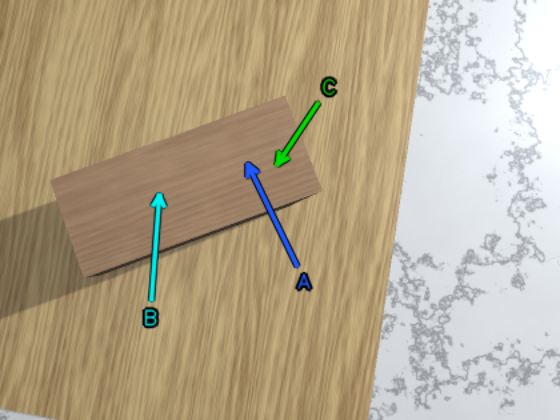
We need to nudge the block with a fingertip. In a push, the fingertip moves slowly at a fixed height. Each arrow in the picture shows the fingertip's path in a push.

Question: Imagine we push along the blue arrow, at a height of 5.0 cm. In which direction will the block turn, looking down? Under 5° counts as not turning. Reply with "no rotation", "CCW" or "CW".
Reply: CCW
